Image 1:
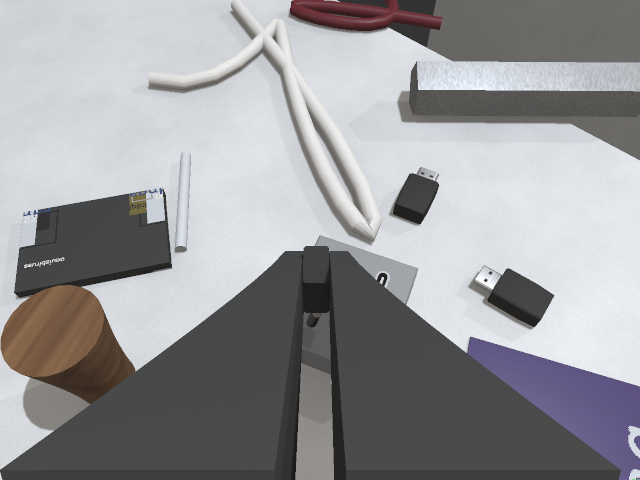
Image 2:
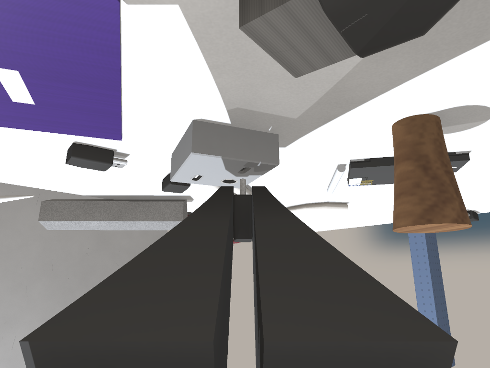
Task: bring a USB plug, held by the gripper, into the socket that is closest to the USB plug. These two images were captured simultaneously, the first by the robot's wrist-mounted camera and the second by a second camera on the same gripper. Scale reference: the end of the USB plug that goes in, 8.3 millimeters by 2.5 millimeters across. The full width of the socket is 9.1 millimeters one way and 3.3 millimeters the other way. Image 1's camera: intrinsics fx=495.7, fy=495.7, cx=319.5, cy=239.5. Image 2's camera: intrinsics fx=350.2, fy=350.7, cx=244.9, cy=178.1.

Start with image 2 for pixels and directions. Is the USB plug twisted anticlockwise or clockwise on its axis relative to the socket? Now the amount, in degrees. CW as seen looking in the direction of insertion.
Anticlockwise, 22°
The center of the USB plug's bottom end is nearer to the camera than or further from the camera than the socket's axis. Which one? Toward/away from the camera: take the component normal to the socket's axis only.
Further
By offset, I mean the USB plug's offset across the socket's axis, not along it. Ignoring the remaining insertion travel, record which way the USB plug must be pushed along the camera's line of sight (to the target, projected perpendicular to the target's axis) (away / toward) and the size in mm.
Toward, 1 mm
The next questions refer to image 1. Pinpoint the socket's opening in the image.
(315, 314)
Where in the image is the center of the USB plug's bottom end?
(316, 305)
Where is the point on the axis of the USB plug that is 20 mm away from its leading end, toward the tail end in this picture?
(316, 272)
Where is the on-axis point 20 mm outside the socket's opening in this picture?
(314, 283)
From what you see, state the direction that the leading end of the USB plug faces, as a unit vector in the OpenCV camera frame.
[0.00, 0.56, 0.83]
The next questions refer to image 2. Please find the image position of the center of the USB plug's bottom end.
(242, 181)
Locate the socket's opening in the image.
(244, 170)
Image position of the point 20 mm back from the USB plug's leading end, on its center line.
(242, 229)
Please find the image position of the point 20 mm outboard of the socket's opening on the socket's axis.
(244, 218)
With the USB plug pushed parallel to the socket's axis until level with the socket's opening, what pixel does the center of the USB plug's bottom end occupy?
(242, 171)
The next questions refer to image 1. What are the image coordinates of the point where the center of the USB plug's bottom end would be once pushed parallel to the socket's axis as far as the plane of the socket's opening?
(316, 311)
